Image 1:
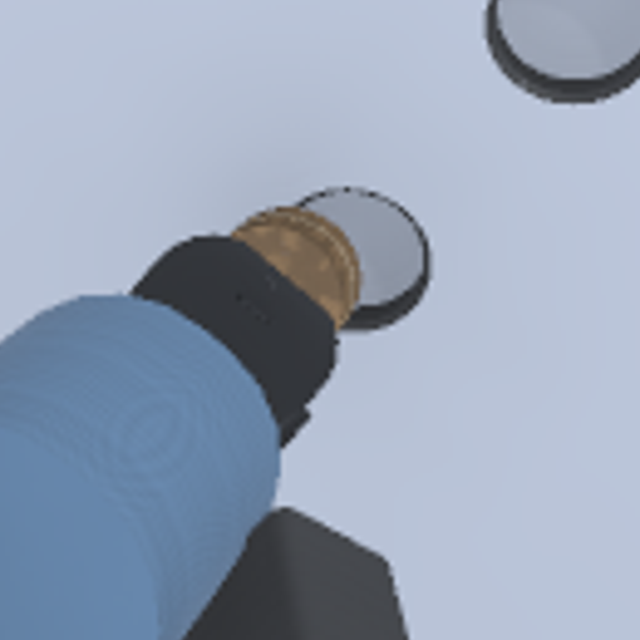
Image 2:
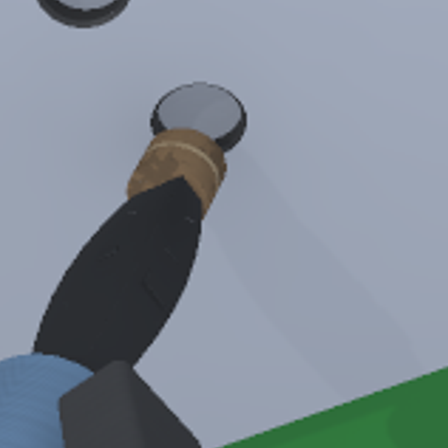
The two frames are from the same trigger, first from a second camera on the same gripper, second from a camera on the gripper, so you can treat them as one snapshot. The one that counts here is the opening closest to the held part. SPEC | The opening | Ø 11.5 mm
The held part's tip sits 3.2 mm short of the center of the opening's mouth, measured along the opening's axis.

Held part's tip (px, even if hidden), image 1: (290, 275)
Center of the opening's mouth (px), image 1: (349, 261)
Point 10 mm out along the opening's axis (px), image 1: (332, 317)
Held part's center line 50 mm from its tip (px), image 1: (125, 444)
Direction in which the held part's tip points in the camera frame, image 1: [0.39, -0.23, 0.89]
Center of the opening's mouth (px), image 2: (198, 122)
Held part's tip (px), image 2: (187, 160)
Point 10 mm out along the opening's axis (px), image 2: (193, 168)
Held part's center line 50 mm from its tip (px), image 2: (53, 412)
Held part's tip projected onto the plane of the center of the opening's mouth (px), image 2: (188, 146)
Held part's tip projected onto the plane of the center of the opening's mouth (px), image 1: (296, 258)
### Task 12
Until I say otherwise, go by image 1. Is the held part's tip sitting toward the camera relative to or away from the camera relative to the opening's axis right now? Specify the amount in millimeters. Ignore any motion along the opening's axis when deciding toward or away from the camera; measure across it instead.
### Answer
Away, 1.1 mm
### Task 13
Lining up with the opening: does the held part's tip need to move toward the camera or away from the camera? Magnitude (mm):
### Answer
Toward, 1.1 mm
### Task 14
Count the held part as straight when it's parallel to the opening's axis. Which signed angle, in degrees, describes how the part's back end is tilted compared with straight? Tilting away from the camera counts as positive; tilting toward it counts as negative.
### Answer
-12°
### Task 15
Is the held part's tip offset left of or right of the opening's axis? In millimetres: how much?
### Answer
Left, 4.0 mm
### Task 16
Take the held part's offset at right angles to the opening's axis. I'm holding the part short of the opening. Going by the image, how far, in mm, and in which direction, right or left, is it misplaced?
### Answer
4.0 mm, left
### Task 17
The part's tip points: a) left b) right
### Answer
b
